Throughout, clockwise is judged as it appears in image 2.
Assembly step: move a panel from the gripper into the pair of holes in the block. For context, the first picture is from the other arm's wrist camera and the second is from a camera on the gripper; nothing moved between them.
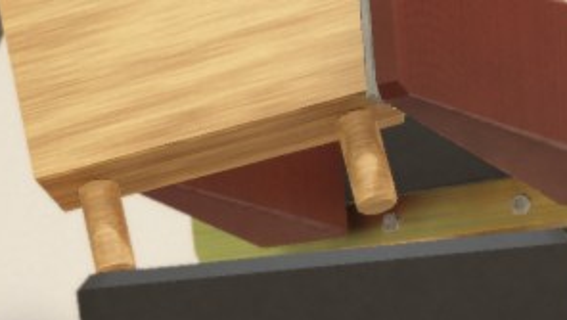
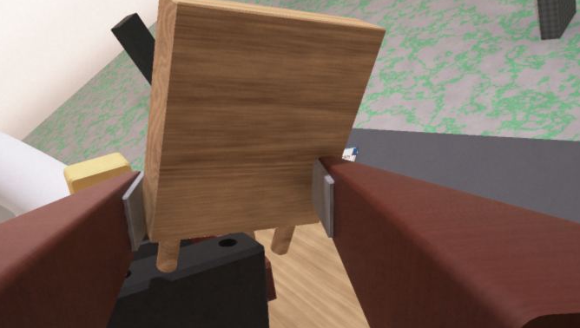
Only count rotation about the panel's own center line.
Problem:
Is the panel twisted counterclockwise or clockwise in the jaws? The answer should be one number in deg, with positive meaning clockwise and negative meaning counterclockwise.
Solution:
-24
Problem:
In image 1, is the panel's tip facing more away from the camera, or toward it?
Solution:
Toward
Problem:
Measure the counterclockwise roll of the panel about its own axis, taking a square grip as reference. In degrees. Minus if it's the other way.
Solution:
24
